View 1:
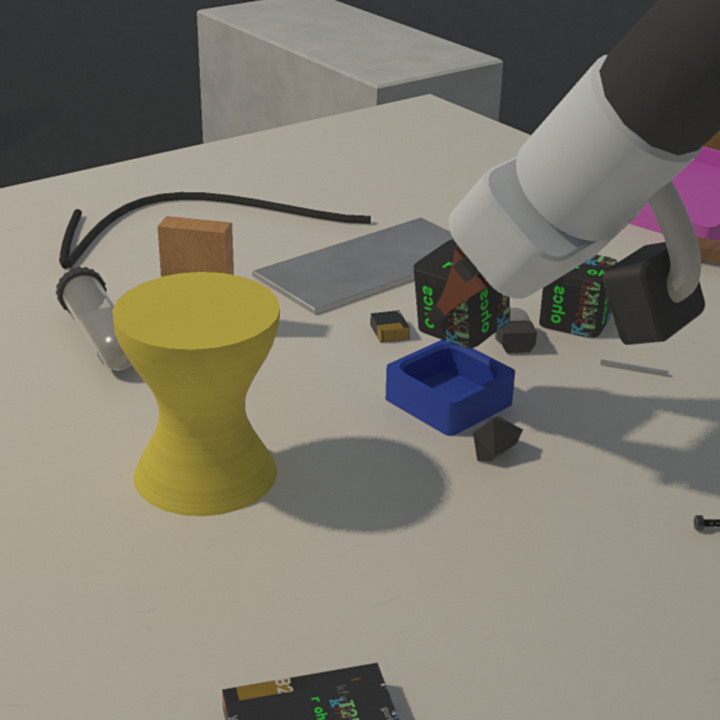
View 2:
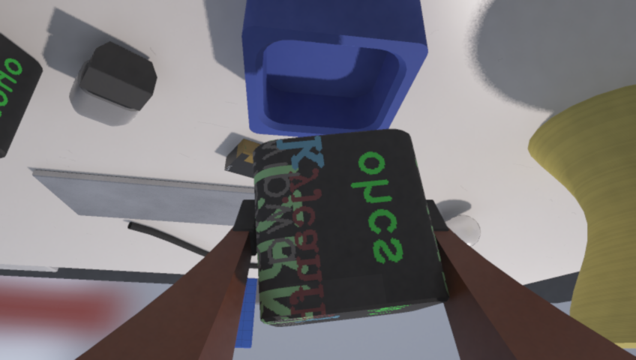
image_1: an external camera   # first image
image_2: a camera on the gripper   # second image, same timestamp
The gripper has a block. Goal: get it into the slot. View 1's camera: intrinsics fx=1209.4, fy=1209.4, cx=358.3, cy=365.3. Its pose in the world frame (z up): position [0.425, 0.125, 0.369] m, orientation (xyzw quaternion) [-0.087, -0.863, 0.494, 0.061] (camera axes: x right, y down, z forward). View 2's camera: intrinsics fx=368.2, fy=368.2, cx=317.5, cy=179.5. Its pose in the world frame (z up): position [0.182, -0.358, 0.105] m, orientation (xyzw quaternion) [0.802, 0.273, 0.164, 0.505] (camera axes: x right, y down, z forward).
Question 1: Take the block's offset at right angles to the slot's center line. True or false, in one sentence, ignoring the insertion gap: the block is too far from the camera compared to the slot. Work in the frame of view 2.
False, it is not too far from the camera.

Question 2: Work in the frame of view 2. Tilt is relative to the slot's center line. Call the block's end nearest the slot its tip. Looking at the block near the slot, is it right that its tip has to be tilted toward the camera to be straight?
No

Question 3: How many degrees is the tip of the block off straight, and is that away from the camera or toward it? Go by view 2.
3°, toward the camera

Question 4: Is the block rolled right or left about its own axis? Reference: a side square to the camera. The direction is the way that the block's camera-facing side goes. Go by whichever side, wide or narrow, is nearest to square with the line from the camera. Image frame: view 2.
Right

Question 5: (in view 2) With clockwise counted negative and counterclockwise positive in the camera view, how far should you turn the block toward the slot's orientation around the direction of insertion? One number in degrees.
-7°
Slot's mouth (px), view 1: (450, 368)
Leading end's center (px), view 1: (464, 324)
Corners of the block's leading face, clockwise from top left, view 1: (414, 330), (457, 298), (513, 318), (472, 351)
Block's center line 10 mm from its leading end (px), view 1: (463, 308)
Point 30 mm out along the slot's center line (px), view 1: (453, 321)
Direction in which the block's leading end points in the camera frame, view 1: [0.10, 0.83, 0.56]
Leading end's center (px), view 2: (330, 168)
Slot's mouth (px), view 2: (325, 96)
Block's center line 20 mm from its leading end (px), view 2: (339, 236)
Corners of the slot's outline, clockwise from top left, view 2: (261, 42), (407, 57), (371, 135), (263, 126)
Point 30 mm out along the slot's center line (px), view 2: (325, 175)
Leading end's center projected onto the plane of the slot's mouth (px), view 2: (330, 80)
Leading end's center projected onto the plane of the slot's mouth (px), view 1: (460, 374)
